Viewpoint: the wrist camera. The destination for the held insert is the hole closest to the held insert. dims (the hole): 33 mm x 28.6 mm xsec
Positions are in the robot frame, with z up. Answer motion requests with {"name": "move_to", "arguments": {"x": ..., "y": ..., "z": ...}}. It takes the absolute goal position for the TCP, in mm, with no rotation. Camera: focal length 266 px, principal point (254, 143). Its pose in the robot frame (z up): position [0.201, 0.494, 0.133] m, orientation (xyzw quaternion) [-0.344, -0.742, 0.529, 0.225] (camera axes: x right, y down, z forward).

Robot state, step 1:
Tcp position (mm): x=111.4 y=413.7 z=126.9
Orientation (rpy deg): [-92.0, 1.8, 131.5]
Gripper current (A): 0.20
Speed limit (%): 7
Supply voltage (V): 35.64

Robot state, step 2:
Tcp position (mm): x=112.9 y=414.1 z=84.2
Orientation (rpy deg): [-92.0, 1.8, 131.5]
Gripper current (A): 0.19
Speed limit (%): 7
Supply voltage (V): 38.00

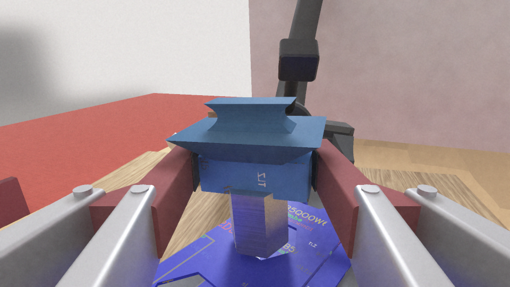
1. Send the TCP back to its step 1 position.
{"name": "move_to", "arguments": {"x": 111.4, "y": 413.7, "z": 126.9}}

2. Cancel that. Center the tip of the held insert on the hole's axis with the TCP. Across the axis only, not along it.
{"name": "move_to", "arguments": {"x": 107.4, "y": 414.3, "z": 84.2}}

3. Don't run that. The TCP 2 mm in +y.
{"name": "move_to", "arguments": {"x": 112.9, "y": 416.1, "z": 84.2}}
